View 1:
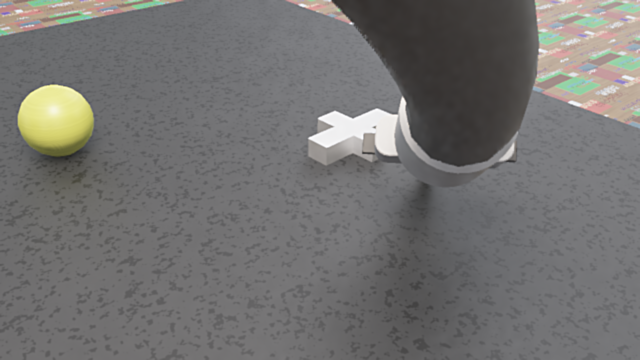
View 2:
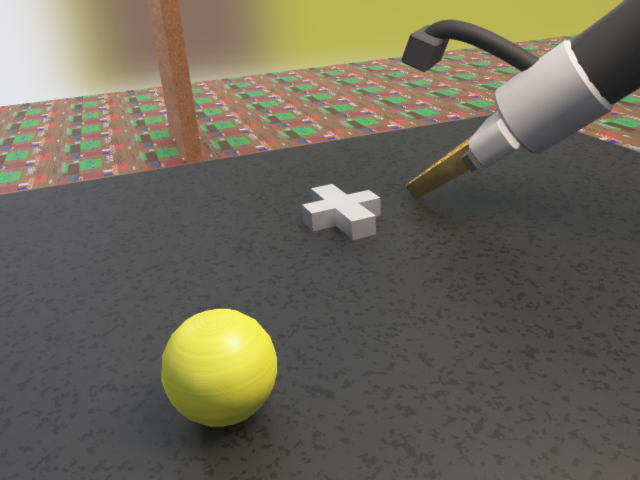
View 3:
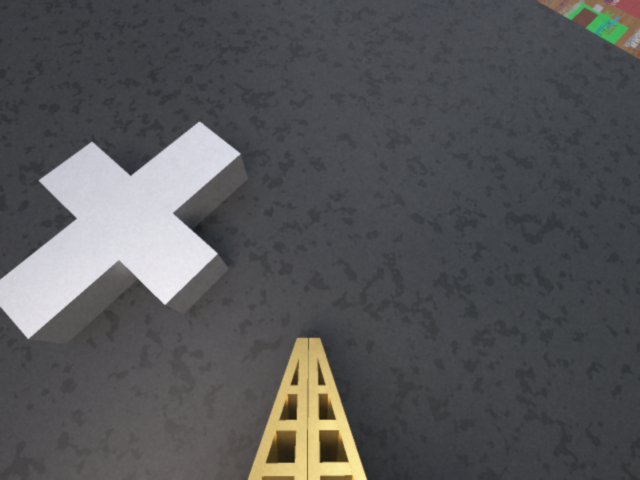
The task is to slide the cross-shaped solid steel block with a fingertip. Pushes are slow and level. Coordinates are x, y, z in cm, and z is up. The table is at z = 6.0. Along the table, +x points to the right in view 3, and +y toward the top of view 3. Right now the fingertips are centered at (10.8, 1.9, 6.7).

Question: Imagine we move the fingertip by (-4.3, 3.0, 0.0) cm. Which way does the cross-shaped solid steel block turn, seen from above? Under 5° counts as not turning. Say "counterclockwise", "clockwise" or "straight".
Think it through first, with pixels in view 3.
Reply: The push goes from (308, 356) to (178, 259).
In view 3, it goes mostly left.
The center of mass is at (136, 226).
The push's line passes through the center of mass.
Pushing left, through the center of mass, slides it with almost no turn.
Answer: straight
